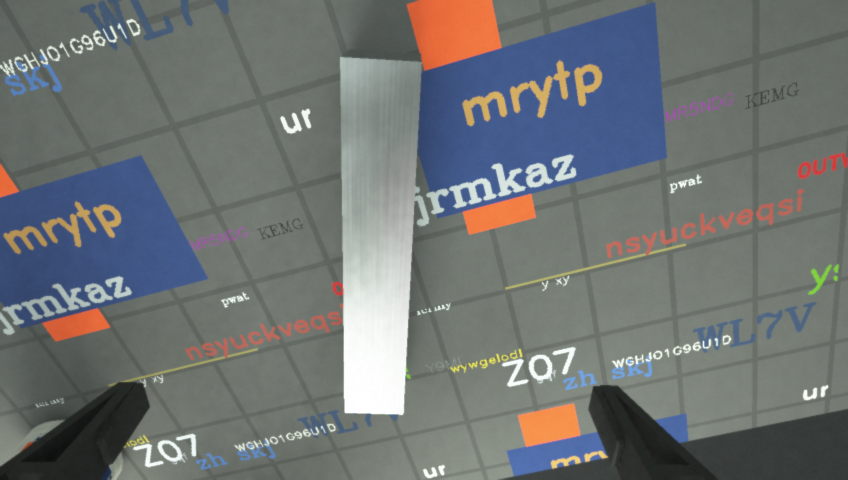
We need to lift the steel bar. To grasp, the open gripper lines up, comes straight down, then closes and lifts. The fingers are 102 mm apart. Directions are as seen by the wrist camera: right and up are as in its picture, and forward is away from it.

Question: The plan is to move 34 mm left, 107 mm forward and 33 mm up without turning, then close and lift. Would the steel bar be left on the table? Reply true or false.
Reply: false
